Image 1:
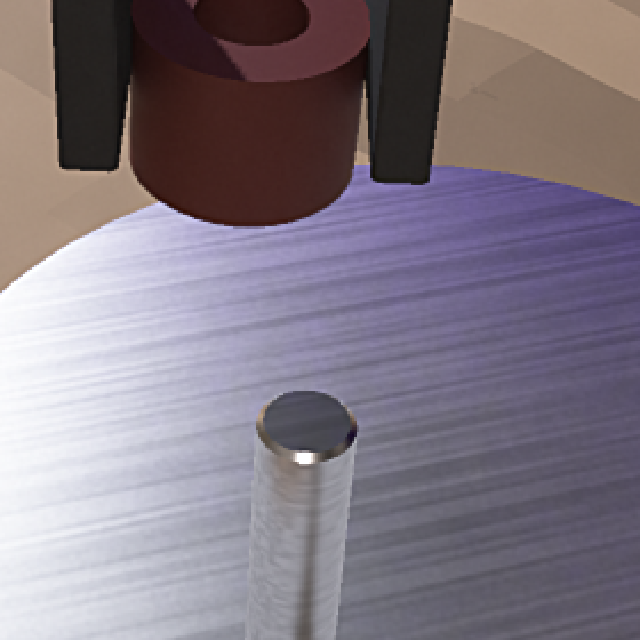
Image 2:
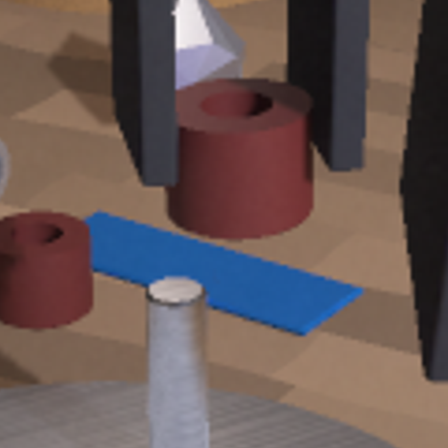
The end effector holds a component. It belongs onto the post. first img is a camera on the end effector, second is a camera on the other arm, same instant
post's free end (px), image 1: (307, 421)
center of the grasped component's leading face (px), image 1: (241, 159)
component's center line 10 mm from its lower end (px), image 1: (250, 43)
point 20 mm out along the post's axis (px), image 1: (323, 208)
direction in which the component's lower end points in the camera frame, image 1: [-0.08, 0.75, 0.66]
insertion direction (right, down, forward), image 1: [-0.05, 0.75, 0.65]
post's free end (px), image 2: (175, 289)
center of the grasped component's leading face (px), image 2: (239, 209)
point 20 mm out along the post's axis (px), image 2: (172, 133)
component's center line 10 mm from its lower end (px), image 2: (237, 125)
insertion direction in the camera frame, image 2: [0.00, 0.84, 0.54]
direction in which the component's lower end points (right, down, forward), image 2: [0.03, 0.84, 0.54]
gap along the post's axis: 15.1 mm
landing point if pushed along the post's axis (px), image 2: (239, 329)
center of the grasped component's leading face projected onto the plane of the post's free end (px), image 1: (236, 313)
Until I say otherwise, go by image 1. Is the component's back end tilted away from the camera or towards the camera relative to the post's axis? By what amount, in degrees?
0°
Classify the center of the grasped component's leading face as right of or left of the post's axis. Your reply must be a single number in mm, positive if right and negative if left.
-5.9
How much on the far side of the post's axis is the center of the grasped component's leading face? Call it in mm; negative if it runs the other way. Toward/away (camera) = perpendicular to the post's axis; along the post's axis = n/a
11.6
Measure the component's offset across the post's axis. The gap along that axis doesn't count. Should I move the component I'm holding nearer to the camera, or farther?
I should move it nearer.
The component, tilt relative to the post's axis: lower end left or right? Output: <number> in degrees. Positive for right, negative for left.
-2
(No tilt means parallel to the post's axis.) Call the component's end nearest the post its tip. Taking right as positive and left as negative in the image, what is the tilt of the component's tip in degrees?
-2°
